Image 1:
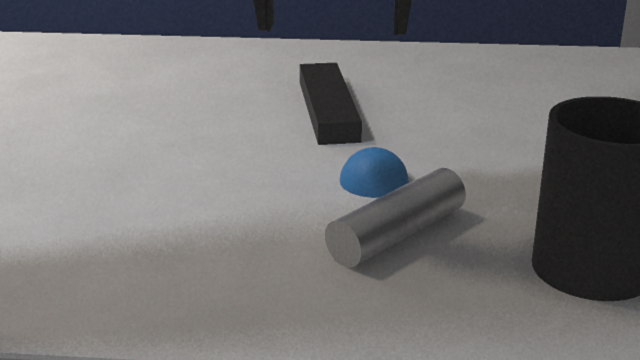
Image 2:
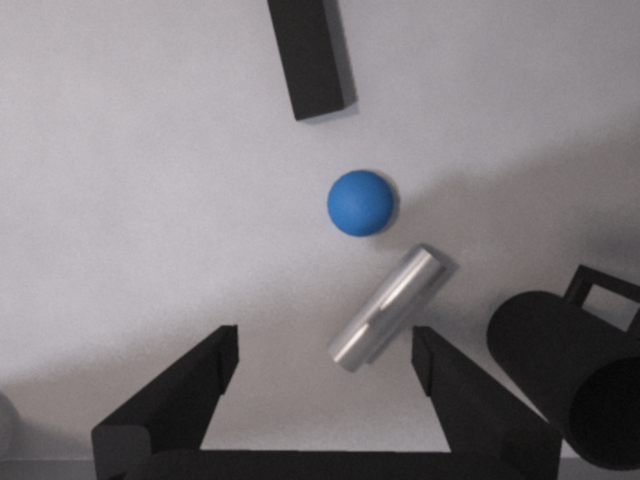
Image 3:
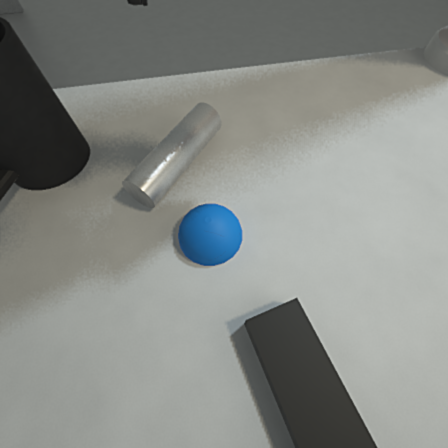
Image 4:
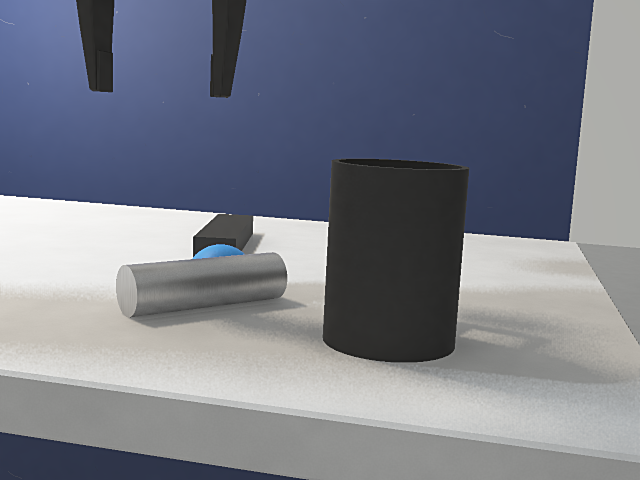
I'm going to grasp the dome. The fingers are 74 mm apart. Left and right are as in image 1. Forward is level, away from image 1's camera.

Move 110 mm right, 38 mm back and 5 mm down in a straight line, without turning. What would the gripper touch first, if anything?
Nothing
